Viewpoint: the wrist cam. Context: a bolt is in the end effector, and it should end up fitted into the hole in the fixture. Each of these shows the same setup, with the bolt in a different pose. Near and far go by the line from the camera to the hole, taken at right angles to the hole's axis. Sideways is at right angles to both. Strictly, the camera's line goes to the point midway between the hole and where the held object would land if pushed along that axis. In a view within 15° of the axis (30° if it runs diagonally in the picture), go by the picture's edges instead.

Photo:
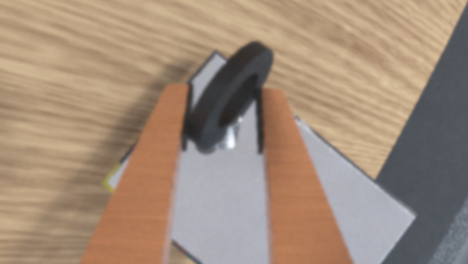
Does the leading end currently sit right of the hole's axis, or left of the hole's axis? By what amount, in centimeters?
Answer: Right, 0.44 cm

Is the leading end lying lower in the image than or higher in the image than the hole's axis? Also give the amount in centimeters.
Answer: Lower, 0.03 cm

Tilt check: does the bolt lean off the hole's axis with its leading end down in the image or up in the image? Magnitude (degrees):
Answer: Down, 22°

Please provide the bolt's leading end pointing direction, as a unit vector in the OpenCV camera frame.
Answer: [-0.14, 0.54, 0.83]

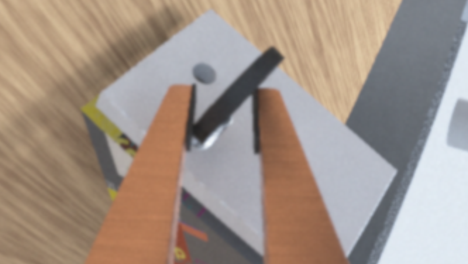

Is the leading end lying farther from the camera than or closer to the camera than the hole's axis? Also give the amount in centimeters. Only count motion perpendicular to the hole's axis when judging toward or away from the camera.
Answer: Closer, 1.75 cm

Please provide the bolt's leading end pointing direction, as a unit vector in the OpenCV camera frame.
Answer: [-0.49, 0.52, 0.70]

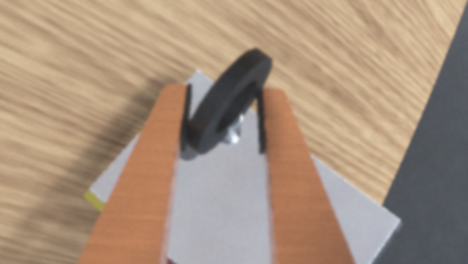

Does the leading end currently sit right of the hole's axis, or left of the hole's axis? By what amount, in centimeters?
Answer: Right, 0.99 cm

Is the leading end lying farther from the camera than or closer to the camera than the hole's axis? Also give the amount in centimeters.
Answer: Closer, 0.11 cm

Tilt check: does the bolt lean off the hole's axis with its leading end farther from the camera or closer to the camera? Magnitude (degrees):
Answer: 0°

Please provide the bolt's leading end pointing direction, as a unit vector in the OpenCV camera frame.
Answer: [-0.09, 0.41, 0.91]

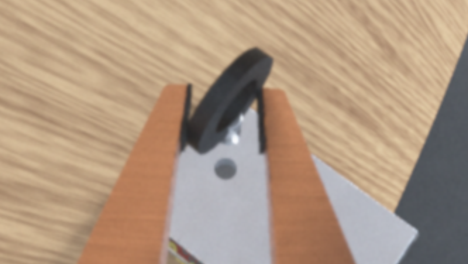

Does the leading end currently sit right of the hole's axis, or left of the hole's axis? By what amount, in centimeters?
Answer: 0.00 cm

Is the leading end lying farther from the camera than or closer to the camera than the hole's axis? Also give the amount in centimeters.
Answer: 0.00 cm

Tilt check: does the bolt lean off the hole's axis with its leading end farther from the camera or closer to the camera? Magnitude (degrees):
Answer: 0°

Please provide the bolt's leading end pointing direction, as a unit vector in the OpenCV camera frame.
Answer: [-0.09, 0.43, 0.90]

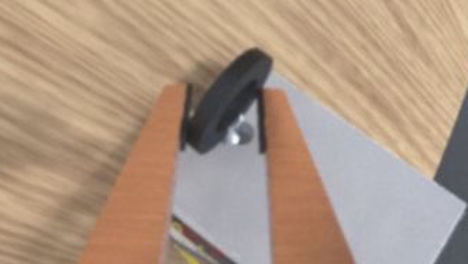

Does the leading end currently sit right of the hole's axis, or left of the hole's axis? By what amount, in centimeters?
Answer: Left, 0.31 cm

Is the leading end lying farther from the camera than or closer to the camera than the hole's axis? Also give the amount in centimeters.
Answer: Closer, 0.18 cm

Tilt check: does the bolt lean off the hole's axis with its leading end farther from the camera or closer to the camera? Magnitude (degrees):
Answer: Farther, 5°

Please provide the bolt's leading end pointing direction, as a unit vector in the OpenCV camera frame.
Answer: [-0.09, 0.43, 0.90]

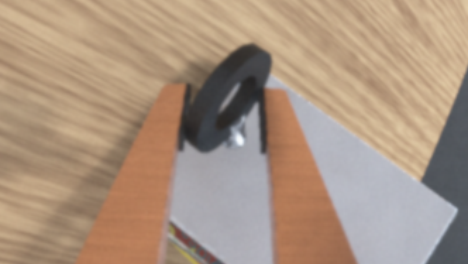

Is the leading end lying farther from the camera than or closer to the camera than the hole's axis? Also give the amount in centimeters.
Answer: Closer, 0.12 cm

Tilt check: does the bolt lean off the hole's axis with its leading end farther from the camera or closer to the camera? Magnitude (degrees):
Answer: Closer, 3°

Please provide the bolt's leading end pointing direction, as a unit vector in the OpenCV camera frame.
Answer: [-0.01, 0.48, 0.88]

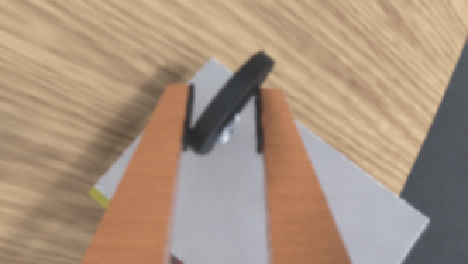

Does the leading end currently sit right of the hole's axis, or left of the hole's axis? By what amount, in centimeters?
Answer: Right, 0.38 cm

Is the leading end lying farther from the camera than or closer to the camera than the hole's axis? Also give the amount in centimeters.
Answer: Farther, 0.15 cm

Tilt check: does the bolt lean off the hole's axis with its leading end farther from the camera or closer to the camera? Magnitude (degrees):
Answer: Farther, 1°

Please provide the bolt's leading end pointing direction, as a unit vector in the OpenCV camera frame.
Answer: [-0.22, 0.39, 0.89]

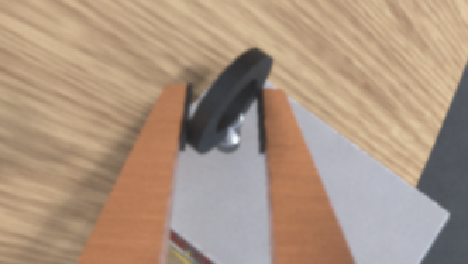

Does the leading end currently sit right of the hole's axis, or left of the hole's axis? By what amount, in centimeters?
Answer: 0.00 cm

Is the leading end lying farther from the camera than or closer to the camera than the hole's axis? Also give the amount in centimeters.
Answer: 0.00 cm

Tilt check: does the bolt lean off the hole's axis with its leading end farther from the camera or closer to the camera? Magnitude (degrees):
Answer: 0°

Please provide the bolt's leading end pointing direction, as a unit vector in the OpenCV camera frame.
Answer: [-0.09, 0.43, 0.90]
